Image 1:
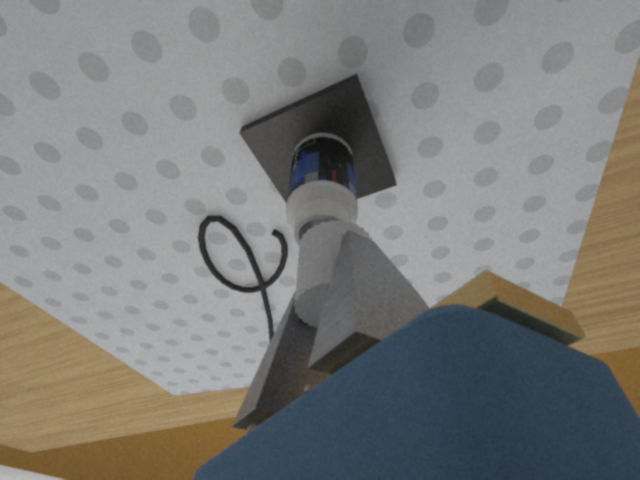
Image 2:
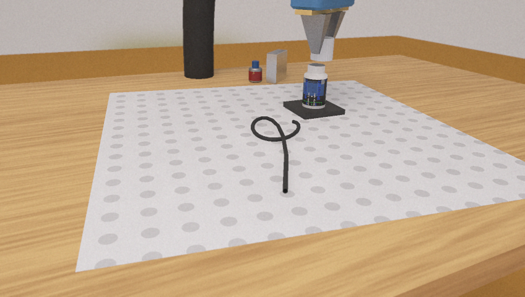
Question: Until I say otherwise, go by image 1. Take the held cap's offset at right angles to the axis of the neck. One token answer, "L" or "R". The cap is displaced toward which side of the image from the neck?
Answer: R
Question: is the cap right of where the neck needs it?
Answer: yes
